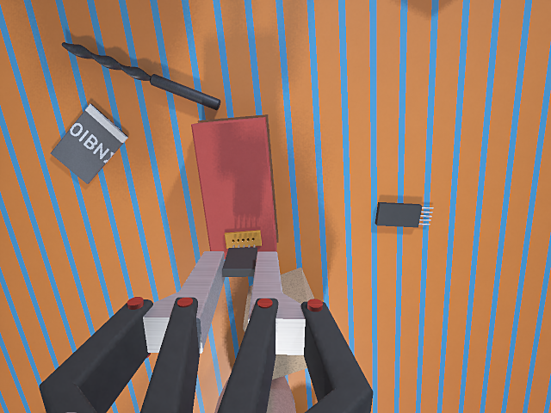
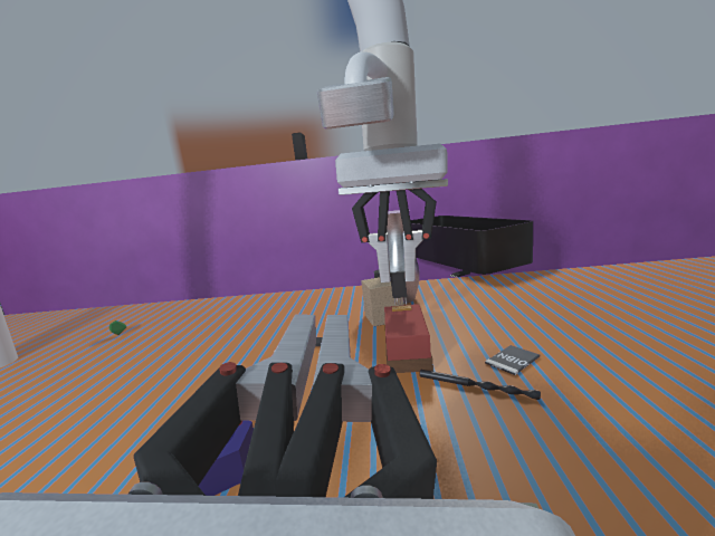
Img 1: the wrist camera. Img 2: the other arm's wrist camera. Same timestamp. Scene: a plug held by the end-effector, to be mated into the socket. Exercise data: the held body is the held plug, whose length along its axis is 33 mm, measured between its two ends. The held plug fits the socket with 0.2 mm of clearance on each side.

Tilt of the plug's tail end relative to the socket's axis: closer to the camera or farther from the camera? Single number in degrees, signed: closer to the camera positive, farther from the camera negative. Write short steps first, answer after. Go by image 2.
If it were straight, the plug would be seen about 70° from end-on
It's seen about 66° from end-on
Its tail end leans 70 - 66 = 4° closer to the camera, so its tip points farther from the camera
So: 4
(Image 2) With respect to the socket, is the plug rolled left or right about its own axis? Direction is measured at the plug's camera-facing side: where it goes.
left
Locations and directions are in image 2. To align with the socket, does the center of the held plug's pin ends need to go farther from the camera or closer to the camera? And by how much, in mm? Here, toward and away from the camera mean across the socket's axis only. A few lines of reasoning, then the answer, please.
Image 2: tip at (400, 304), socket at (401, 307)
Image 1: tip at (244, 245), socket at (243, 240)
Let g be the gap along the axis, d the offset away from image 2's camera, and s the offset to the right in image 2
s ≈ -0.5 mm
In image 2 it looks 2.9 mm out along the axis: 0.93 g + 0.36 d = 2.9
In image 1 it looks 2.5 mm out along the axis: 0.39 g + 0.88 d + 0.26 s = 2.5
Solving: g = 2.4 mm, d = 1.9 mm
So: 1.9 mm closer
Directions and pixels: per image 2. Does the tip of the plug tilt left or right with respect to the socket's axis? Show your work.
Tip at (400, 304)
30 mm back along its center line: (397, 274)
If it were straight, that would be at (398, 274)
The difference has a component of 1.0 px left
At about 1.08 px/mm, that's 1.0 / 1.08 = 0.9 mm
Its tail end leans asin(0.9 / 30) = 2° that way, so its tip points right
So: right
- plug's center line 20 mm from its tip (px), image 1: (241, 261)
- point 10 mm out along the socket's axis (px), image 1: (241, 248)
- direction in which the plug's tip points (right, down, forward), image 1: [-0.04, -0.22, 0.97]
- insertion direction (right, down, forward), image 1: [-0.01, -0.28, 0.96]
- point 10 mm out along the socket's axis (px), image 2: (400, 297)
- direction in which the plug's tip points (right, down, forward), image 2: [0.14, 0.95, 0.29]
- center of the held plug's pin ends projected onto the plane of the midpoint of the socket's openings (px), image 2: (400, 306)
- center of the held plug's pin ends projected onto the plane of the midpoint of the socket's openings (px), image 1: (244, 243)
